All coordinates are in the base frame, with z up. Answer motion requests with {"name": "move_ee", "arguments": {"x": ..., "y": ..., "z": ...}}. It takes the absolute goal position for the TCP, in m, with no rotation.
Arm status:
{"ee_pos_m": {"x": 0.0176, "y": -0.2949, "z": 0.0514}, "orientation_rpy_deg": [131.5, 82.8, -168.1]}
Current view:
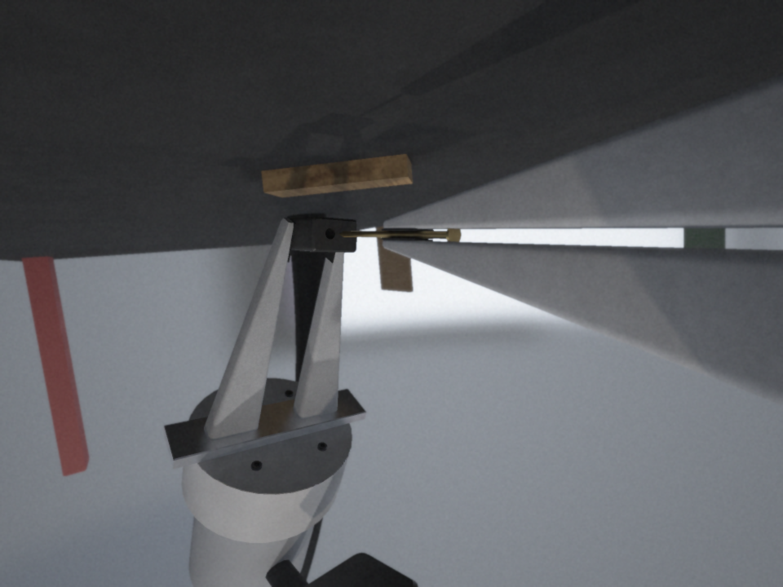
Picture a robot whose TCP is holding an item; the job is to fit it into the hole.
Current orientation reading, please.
[131.5, 82.8, -168.1]
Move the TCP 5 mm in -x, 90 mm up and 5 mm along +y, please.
{"name": "move_ee", "arguments": {"x": 0.0126, "y": -0.2899, "z": 0.1414}}
